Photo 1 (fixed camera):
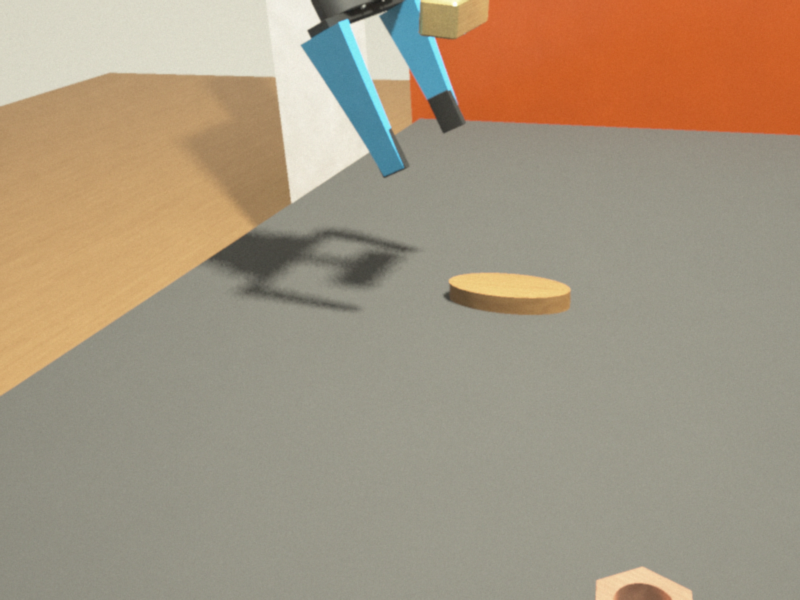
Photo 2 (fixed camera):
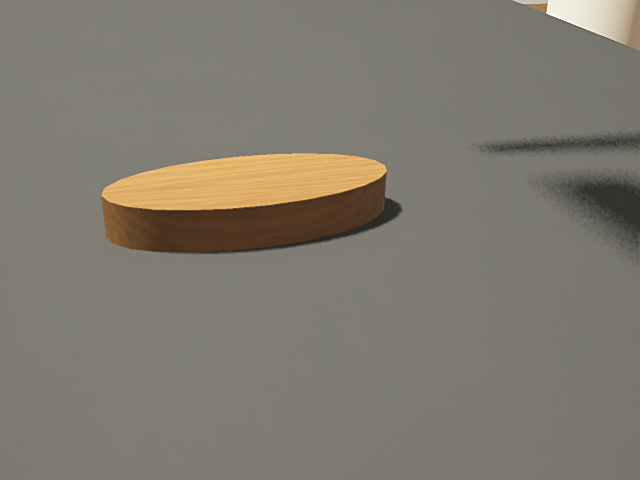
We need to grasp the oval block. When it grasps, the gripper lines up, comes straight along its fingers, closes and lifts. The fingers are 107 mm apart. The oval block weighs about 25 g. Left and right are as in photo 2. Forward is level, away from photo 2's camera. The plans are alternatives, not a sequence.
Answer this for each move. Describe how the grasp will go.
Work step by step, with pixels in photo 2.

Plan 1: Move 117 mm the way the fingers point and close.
Open fingertips: (248, 129) and (327, 261)
Their height above the table: 11 mm
Way in: clear.
The fingers overlap it by 7 mm from their tips.
Width at the pads: 39 mm
Once gripped, the pads press on it about 10° from head-on.
Weight: about 25 g
Center of mass: (251, 199)
The pads can hold that.
Answer: It's held firmly, and lifts cleanly.

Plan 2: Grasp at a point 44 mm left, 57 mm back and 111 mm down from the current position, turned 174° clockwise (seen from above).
Open fingertips: (234, 190) and (366, 374)
Their height above the table: 6 mm
Way in: a finger hits the oval block at (188, 165).
Answer: A finger hits the oval block on the way in.

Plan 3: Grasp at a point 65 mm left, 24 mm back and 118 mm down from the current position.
Open fingertips: (200, 168) and (260, 319)
Their height above the table: -1 mm
Way in: a finger hits the table at (225, 159).
Answer: A finger hits the table on the way in.

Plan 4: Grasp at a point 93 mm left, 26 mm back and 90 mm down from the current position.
Open fingertips: (119, 95) and (148, 223)
Their height above the table: 27 mm
Way in: clear.
Between the pads: nothing. They close 10 mm short of it.
Answer: The fingers miss it, and close on air.
